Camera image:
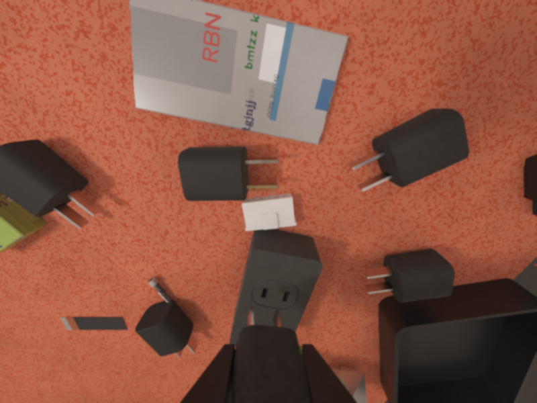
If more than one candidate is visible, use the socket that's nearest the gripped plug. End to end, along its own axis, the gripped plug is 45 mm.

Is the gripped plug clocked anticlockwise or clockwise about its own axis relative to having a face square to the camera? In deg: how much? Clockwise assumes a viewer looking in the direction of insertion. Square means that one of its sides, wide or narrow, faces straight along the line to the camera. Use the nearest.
clockwise, 16°
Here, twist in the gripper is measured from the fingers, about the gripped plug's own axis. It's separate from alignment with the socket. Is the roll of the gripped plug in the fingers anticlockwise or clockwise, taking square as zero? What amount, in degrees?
clockwise, 13°
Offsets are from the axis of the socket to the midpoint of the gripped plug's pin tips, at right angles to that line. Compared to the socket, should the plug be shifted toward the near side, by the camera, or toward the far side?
Toward the far side, 6.0 mm.
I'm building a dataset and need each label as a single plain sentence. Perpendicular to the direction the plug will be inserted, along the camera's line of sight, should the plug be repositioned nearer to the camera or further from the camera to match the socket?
It should be repositioned further from the camera.
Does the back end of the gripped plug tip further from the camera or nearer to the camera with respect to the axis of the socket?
nearer
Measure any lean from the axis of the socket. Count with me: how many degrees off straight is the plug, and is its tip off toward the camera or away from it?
3 degrees, away from the camera.
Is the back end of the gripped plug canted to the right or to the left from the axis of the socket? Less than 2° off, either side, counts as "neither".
right
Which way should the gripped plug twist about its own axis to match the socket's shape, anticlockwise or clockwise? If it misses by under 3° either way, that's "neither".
neither
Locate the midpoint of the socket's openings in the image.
[275, 294]
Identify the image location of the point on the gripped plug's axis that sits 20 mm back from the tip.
[266, 353]
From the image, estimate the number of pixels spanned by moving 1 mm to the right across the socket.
1.7
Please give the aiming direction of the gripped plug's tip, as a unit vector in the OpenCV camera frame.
[-0.09, -0.35, 0.93]
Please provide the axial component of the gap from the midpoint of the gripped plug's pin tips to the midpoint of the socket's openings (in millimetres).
16.2 mm
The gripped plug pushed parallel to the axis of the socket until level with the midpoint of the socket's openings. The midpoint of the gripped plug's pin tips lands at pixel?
[264, 287]
